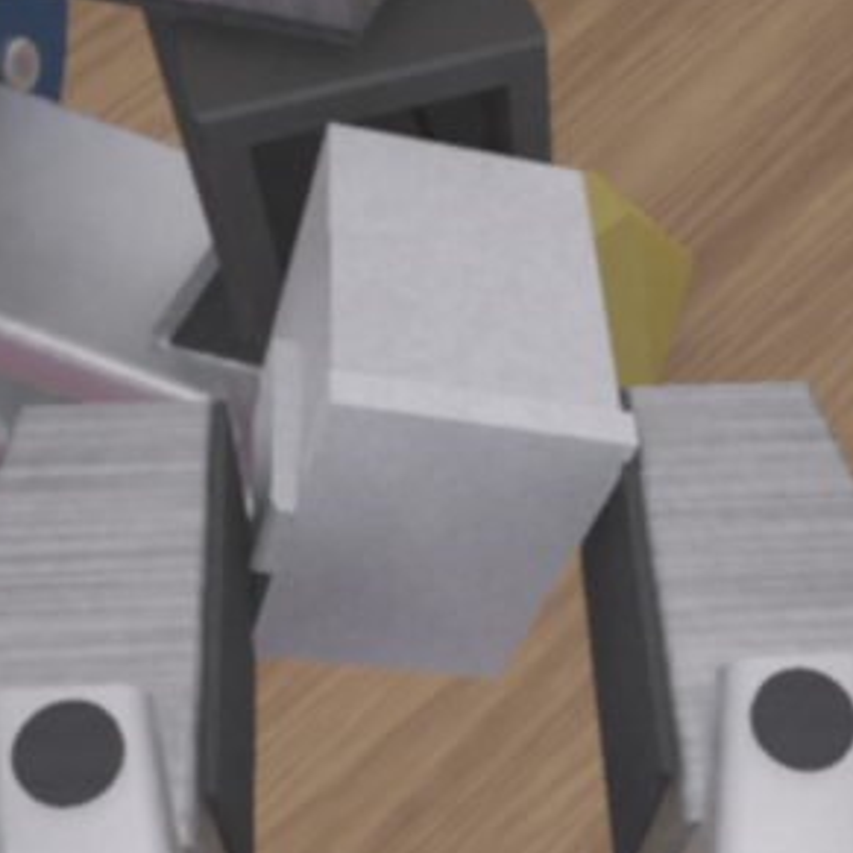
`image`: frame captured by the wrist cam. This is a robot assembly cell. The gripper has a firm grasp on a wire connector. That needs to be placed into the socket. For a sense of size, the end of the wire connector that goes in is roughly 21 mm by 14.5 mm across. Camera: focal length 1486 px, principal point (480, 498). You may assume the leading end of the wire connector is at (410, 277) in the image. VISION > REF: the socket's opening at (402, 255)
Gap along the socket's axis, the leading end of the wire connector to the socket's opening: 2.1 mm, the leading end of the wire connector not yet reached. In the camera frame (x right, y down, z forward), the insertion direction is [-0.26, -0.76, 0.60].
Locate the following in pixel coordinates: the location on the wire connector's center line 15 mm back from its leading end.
(421, 473)
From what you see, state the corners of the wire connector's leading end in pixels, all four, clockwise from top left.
(329, 119), (581, 168), (475, 404), (260, 373)
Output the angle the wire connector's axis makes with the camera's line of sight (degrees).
44.7
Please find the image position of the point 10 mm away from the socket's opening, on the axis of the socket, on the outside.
(441, 370)
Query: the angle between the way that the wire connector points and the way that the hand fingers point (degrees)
6.7
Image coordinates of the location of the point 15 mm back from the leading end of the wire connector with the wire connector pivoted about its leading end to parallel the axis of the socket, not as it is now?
(472, 462)
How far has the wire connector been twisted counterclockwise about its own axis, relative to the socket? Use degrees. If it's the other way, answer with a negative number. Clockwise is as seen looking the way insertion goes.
-21.3
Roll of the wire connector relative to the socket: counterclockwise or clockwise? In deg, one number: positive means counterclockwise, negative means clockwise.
-21.3
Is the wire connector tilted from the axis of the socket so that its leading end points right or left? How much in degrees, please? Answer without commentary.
10.9° right
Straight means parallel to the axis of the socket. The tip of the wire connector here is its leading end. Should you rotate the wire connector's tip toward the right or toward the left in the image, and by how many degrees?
Toward the left, 10.9°
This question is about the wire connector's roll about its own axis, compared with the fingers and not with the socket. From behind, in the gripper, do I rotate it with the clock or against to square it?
against
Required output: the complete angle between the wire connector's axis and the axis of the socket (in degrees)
11.0
